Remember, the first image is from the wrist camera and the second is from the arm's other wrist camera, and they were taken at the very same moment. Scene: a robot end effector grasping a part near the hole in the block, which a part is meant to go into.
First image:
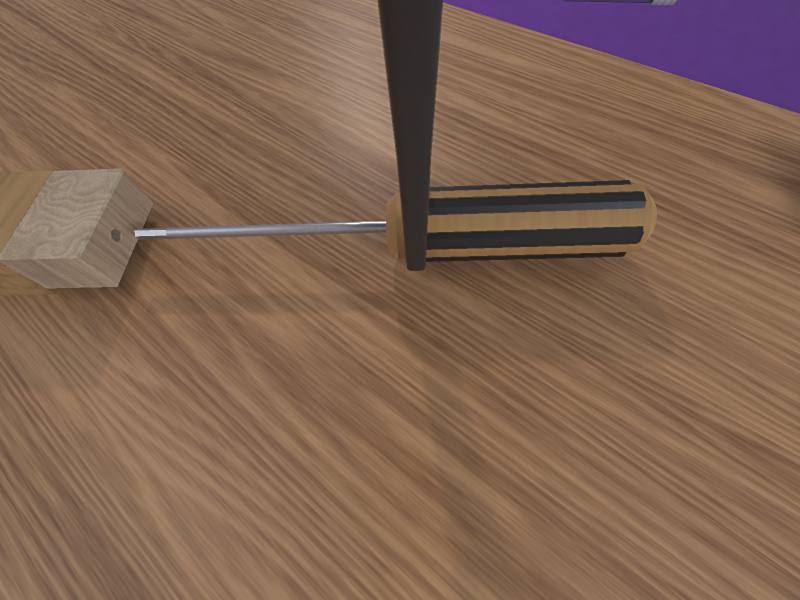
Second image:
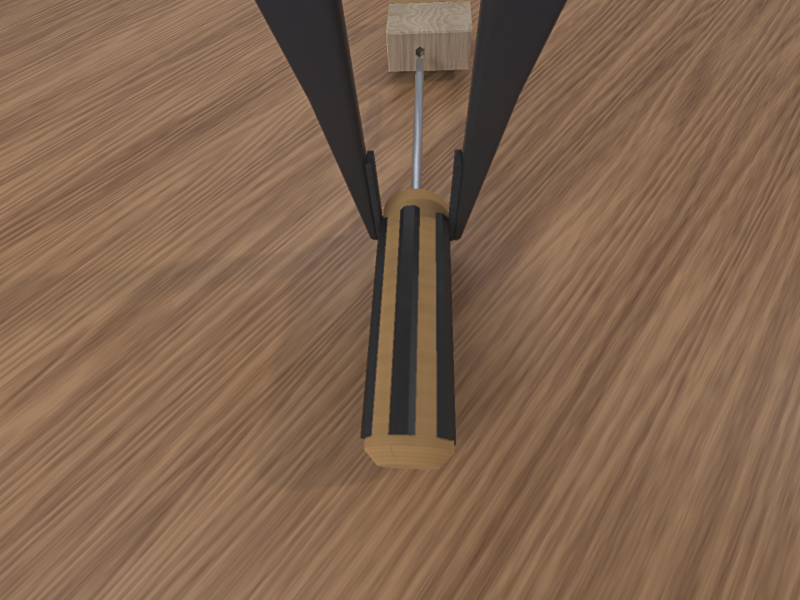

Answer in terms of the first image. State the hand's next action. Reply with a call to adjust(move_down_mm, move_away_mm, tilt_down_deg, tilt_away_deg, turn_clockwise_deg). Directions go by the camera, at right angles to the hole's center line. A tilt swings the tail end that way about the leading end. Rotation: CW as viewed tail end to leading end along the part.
adjust(0.1, 0.2, 0, 0, 0)
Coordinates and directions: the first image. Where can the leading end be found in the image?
x=137, y=234
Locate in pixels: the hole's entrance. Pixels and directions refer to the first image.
x=117, y=235
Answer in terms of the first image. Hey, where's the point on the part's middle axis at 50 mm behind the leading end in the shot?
x=298, y=229
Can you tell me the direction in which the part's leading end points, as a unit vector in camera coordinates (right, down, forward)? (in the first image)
[-1.00, 0.02, 0.05]
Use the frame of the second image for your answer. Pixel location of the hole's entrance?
x=420, y=52
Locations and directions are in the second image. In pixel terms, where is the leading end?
x=419, y=61
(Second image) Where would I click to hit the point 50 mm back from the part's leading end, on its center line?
x=417, y=145
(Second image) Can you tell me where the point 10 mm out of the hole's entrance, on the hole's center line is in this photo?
x=419, y=66
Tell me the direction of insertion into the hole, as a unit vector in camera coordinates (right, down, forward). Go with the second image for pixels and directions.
[0.04, -0.88, 0.47]
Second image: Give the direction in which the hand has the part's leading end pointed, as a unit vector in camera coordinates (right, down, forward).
[0.04, -0.88, 0.47]
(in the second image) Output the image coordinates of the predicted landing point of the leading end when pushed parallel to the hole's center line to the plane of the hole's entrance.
x=420, y=51
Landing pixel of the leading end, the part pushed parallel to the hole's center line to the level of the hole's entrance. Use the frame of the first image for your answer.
x=116, y=234
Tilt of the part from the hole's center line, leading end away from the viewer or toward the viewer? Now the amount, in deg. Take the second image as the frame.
0°
